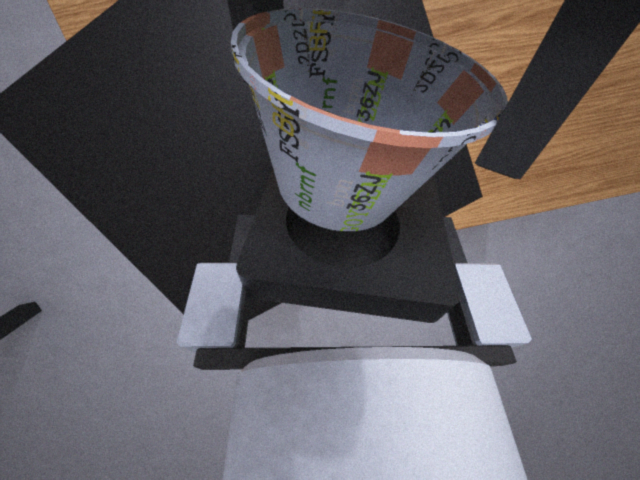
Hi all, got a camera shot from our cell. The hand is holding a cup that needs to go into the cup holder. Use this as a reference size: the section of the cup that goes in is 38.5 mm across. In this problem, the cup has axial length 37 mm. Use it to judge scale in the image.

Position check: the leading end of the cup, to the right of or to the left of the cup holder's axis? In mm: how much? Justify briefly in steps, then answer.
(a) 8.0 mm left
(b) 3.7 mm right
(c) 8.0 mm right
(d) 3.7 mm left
Leading end at (337, 184), cup holder at (342, 218)
Gap along the axis ≈ 24.1 mm
Pushed straight in, it lands at (331, 231)
Its miss has a component of 9.2 px to the left
Scale that way ≈ 2.47 px/mm
Offset = 9.2 / 2.47 = 3.7 mm
Answer: d

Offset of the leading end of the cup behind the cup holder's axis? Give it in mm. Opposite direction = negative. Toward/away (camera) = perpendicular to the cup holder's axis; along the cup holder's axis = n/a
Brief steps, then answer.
Leading end at (337, 184), cup holder at (342, 218)
Gap along the axis ≈ 24.1 mm
Pushed straight in, it lands at (331, 231)
Its miss has a component of 14.1 px toward the viewer
Scale that way ≈ 1.85 px/mm
Offset = 14.1 / 1.85 = 7.6 mm
Answer: -7.6

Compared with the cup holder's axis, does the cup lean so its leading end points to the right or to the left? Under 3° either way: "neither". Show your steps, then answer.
Leading end at (337, 184)
30 mm back along its center line: (364, 87)
If it were straight, that would be at (351, 84)
The difference has a component of 13.9 px to the right
At about 4.28 px/mm, that's 13.9 / 4.28 = 3.2 mm
Its rear end leans asin(3.2 / 30) = 6° that way, so its leading end points to the left
Answer: left

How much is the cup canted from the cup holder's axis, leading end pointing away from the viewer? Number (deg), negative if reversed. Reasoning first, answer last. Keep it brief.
If it were straight, the cup would be seen about 50° from end-on
It's seen about 49° from end-on
Its rear end leans 50 - 49 = 1° toward the viewer, so its leading end points away from the viewer
Answer: 1
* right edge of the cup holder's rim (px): (399, 227)
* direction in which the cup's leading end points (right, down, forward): [-0.15, 0.58, 0.80]
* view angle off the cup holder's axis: 43°
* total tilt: 6°
